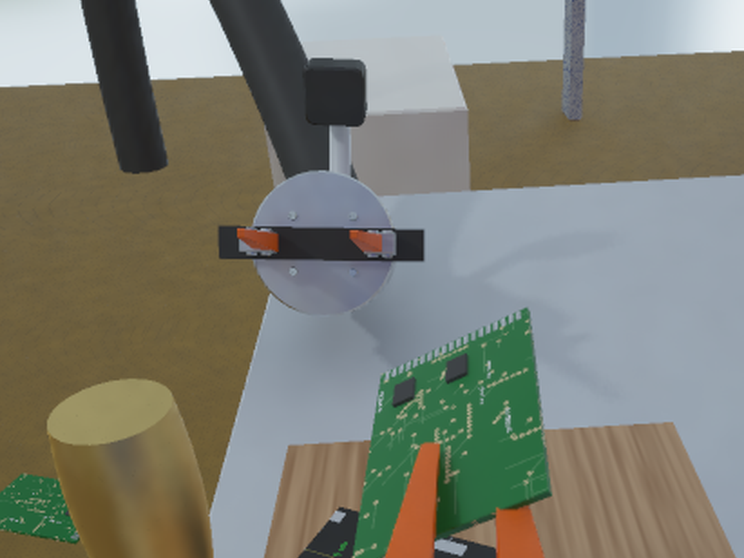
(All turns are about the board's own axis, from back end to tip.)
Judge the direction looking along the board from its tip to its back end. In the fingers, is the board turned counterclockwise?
No
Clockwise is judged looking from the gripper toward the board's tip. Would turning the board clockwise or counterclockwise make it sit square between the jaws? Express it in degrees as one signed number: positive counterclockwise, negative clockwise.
-29
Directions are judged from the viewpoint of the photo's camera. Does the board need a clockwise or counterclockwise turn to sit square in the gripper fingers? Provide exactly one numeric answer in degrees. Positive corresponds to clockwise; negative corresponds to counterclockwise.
29
